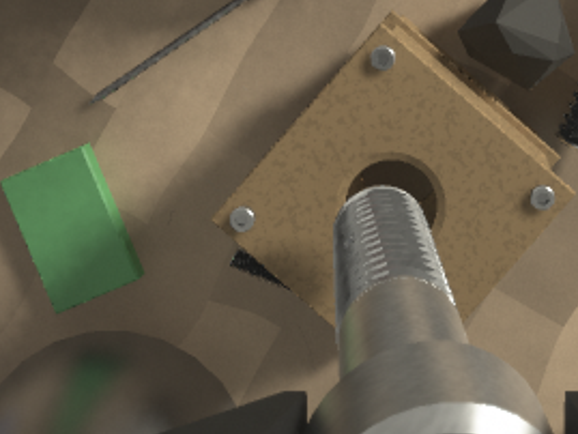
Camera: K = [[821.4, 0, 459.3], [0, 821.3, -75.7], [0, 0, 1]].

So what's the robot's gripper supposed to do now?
Tilt the held screw's tail end 9.5° to the left, pivoting on its tip. Shift the held screw 1.0 mm to the right. Then guide it straight in.
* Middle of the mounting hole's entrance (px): (391, 206)
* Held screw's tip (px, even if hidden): (380, 230)
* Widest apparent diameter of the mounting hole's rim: 92 px
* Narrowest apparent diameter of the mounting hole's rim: 92 px
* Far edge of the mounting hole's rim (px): (379, 251)
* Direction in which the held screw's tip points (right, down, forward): [-0.17, -0.01, 0.99]
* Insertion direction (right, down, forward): [0.00, 0.00, 1.00]
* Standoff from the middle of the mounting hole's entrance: 14.0 mm
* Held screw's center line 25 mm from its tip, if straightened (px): (366, 282)
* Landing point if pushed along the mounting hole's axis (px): (386, 207)
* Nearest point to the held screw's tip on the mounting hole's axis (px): (385, 230)
